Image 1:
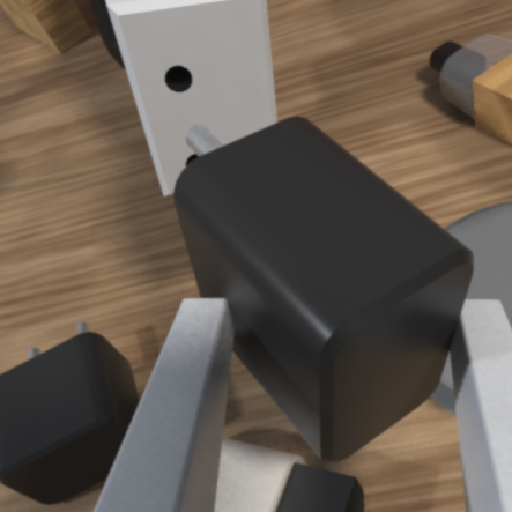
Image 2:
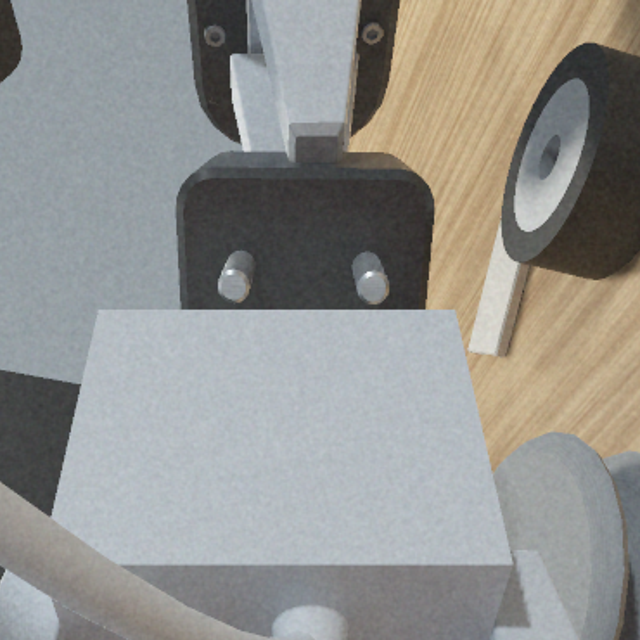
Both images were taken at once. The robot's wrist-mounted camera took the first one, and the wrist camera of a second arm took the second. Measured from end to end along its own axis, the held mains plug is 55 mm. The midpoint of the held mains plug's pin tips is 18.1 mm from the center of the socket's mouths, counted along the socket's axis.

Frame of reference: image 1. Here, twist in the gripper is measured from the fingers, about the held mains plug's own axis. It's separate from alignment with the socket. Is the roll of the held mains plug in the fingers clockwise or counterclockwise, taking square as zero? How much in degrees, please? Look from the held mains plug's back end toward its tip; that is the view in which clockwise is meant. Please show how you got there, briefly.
Across its tip, its midline runs from (195, 183) to (214, 175)
Square in the fingers, that would run from (195, 184) to (214, 174)
So it's rolled about 1° clockwise
=> 1 degree clockwise
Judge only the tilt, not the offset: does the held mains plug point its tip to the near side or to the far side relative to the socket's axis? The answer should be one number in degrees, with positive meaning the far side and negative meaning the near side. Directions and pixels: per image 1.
-3
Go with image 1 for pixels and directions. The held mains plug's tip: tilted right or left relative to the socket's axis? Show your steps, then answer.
Tip at (204, 179)
50 mm back along its center line: (375, 353)
If it were straight, that would be at (270, 393)
The difference has a component of 114.9 px right
At about 6.84 px/mm, that's 114.9 / 6.84 = 16.8 mm
Its back end leans asin(16.8 / 50) = 20° that way, so its tip points left
=> left
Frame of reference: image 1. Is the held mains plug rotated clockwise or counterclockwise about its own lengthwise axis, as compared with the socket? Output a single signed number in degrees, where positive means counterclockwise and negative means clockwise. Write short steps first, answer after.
Across its tip, its midline runs from (195, 183) to (214, 175)
Matched to the socket, that would run from (195, 183) to (214, 175)
So it's rolled about 0°
=> 0
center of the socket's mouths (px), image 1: (188, 124)
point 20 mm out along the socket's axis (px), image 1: (207, 183)
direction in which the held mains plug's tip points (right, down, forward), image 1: [-0.61, -0.66, 0.44]
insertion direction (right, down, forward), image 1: [-0.31, -0.77, 0.55]
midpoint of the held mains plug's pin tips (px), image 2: (303, 287)
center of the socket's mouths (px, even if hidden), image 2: (302, 369)
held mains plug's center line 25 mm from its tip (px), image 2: (303, 256)
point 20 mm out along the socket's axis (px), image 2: (299, 281)
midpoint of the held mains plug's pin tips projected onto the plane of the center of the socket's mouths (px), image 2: (306, 368)
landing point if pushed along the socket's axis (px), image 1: (188, 126)
